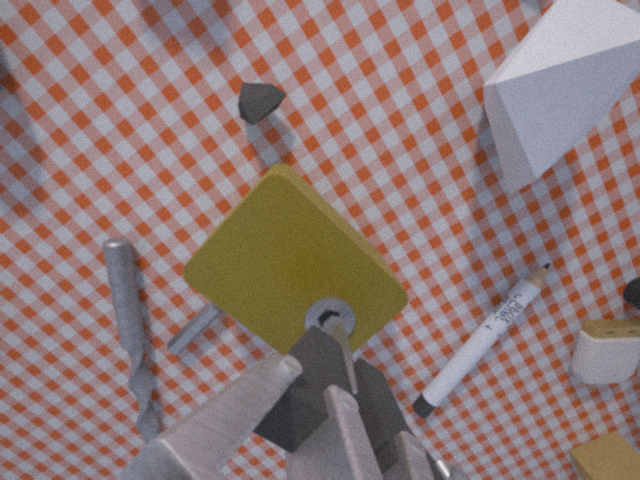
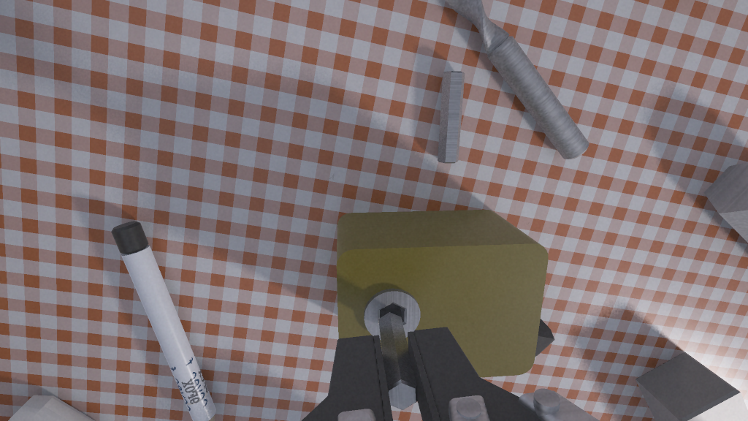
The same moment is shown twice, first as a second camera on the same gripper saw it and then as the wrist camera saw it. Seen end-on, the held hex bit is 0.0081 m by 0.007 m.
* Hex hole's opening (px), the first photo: (330, 321)
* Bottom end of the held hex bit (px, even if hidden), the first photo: (334, 324)
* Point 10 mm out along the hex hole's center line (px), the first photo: (333, 338)
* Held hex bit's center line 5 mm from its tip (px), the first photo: (336, 333)
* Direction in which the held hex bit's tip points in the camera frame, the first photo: [-0.06, -0.38, 0.92]
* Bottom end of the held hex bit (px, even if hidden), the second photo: (390, 323)
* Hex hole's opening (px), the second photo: (392, 316)
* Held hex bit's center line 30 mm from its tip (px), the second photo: (400, 388)
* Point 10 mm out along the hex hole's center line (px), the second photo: (397, 335)
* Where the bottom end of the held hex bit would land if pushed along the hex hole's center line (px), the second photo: (389, 320)
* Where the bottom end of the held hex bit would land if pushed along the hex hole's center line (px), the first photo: (334, 321)
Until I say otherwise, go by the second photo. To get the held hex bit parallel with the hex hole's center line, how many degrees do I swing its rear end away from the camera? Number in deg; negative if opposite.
3.8
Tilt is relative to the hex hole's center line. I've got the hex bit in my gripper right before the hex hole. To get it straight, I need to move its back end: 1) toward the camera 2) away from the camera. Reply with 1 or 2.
2
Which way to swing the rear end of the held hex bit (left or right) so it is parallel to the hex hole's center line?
Right
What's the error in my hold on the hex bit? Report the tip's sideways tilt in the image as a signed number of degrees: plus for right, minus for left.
1.8°
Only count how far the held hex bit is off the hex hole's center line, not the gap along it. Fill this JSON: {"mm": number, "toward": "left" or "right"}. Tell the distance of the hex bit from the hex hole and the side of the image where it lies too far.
{"mm": 1.2, "toward": "left"}
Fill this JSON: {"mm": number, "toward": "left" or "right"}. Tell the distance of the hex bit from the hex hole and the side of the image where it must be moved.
{"mm": 1.2, "toward": "right"}
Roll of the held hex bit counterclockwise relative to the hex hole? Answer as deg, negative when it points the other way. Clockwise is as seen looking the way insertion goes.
3.9
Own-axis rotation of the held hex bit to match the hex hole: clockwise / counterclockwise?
Clockwise
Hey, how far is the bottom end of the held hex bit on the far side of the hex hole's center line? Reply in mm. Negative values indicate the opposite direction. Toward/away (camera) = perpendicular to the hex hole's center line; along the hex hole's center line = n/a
0.8
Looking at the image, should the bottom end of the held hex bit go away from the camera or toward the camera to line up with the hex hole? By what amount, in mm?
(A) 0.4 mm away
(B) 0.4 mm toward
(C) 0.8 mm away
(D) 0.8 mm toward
D
